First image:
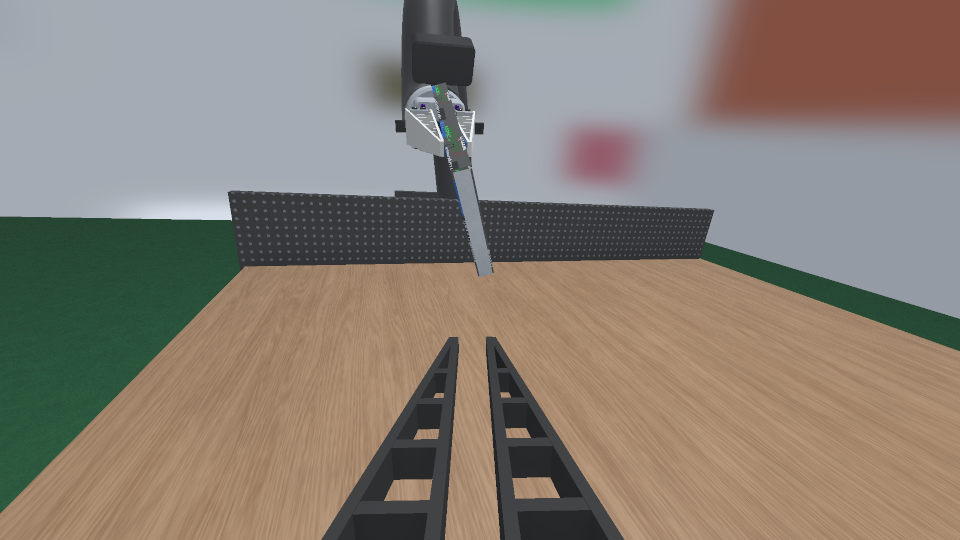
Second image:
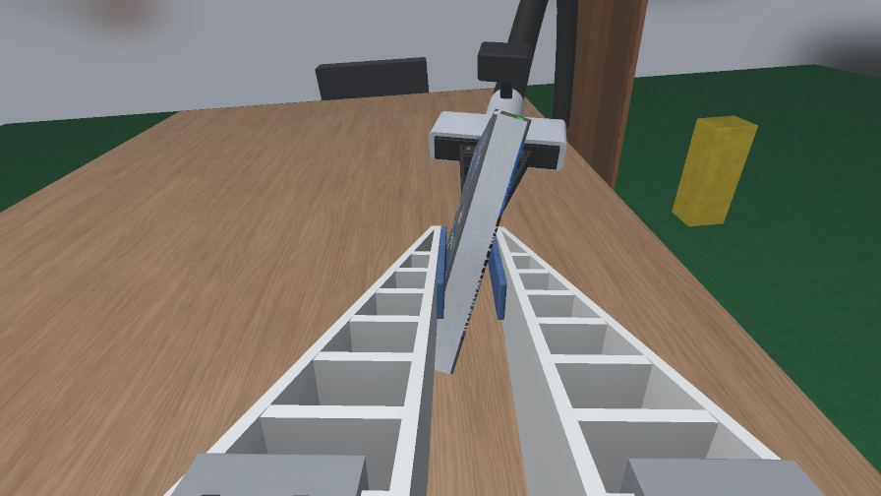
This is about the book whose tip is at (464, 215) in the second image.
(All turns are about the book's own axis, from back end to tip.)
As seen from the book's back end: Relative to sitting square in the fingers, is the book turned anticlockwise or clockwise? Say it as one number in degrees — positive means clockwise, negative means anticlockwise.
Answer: +15.6
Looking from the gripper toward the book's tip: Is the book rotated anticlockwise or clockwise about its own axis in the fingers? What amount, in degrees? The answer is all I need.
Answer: clockwise, 15.6 deg
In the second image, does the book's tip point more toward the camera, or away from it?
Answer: away
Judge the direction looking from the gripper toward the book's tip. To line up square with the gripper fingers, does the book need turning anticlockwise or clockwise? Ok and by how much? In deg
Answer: anticlockwise, 15.6 deg
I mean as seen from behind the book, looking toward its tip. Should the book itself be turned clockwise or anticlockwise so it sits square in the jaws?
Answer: anticlockwise
